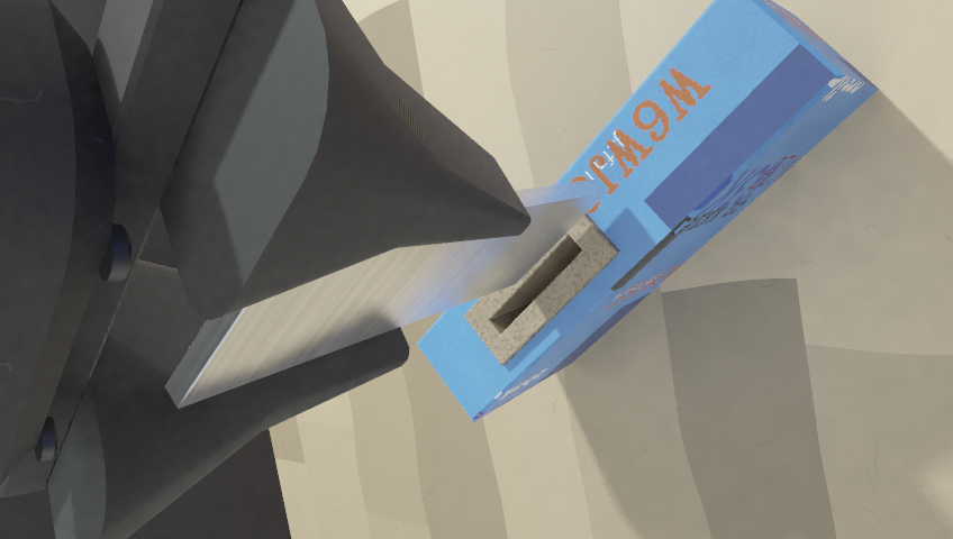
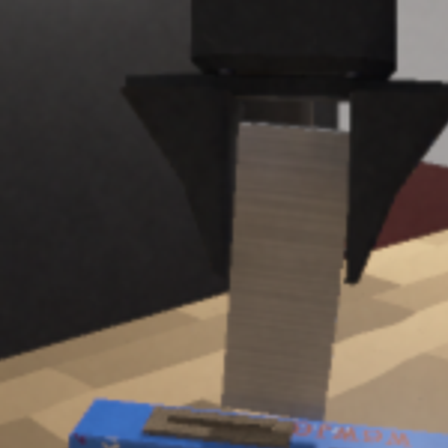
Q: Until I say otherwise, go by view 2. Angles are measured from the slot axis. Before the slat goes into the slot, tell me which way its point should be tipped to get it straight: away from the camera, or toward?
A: Toward
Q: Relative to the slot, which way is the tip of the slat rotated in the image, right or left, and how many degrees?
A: Left, 2.1 degrees
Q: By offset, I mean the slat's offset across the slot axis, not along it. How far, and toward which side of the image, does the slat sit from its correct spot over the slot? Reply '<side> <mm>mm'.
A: right 15.7mm
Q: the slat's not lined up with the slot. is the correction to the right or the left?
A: to the left
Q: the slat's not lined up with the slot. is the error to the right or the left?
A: to the right
